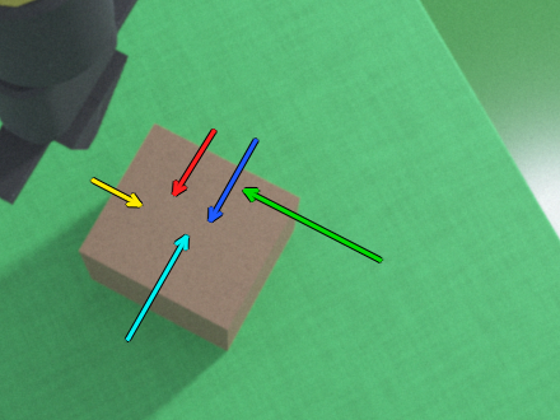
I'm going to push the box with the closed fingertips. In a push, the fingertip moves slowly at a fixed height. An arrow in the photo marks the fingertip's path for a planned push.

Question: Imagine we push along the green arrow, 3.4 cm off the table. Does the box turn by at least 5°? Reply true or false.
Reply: true
